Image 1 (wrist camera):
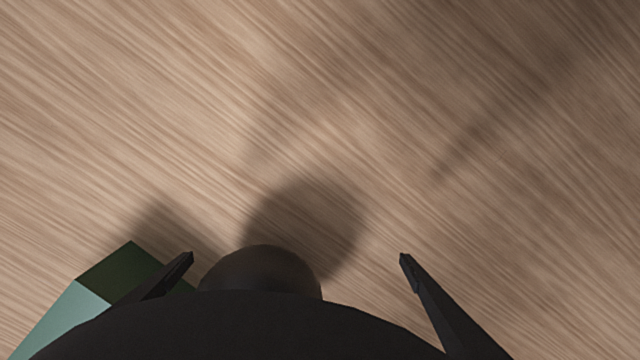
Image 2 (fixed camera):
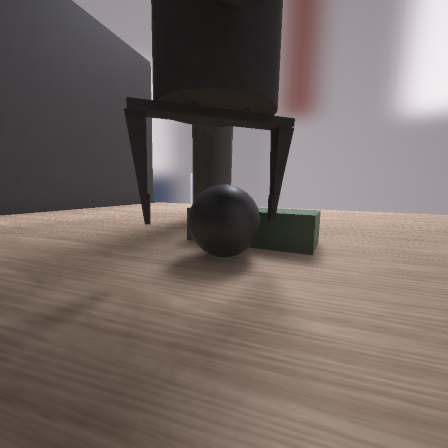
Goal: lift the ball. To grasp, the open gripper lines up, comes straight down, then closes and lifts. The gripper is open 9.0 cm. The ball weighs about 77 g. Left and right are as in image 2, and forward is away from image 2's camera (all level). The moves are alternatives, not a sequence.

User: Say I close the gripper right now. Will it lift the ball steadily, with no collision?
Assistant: No.

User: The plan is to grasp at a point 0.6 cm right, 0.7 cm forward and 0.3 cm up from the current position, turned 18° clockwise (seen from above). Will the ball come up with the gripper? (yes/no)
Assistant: no

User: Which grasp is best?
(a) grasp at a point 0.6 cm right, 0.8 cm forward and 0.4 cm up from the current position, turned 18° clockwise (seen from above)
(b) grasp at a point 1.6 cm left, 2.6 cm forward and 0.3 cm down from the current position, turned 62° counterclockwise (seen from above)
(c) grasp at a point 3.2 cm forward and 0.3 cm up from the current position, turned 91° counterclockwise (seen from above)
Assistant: (c)
